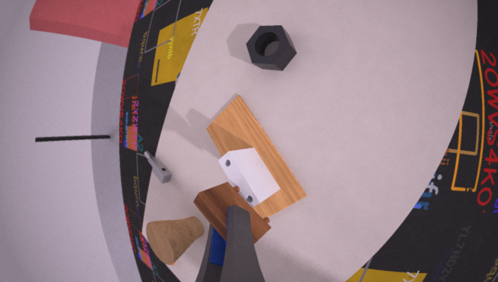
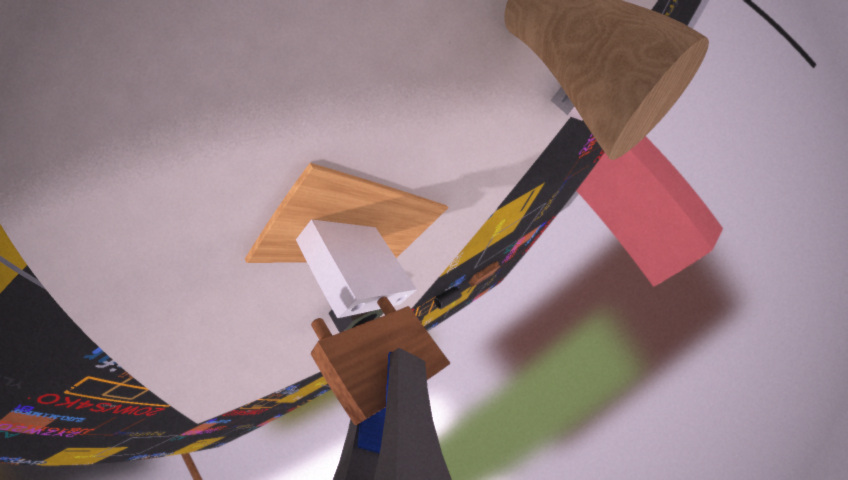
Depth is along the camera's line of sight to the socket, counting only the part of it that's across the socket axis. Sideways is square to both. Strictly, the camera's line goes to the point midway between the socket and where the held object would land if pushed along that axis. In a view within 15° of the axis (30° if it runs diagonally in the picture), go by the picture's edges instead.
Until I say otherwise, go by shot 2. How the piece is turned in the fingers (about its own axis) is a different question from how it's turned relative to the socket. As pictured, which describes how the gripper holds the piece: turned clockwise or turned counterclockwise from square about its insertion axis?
It's held turned counterclockwise from square.
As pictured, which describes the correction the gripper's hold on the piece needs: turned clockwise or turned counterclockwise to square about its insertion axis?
It needs to be turned clockwise.
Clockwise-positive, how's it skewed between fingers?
-12°
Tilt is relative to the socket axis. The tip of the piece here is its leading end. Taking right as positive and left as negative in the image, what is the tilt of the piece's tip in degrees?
-2°
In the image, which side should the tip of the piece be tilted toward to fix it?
Right
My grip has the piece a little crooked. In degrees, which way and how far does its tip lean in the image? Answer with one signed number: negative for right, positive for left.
2°
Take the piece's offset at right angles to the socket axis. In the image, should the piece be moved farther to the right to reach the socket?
Yes
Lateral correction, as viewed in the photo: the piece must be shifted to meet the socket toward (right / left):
Right
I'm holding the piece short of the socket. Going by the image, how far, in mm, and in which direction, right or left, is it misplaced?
12.6 mm, left
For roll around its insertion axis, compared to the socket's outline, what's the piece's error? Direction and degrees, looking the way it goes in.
Counterclockwise 15°
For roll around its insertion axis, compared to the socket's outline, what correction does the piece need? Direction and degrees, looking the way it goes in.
Clockwise 15°
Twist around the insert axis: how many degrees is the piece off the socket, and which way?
15°, counterclockwise
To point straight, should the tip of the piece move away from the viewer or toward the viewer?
toward
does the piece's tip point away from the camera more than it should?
yes
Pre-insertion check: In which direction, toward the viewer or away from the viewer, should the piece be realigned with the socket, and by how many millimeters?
Away from the viewer, 16.8 mm
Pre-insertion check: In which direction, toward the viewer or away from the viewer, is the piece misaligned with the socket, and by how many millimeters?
Toward the viewer, 16.8 mm
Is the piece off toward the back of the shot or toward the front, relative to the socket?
Toward the front
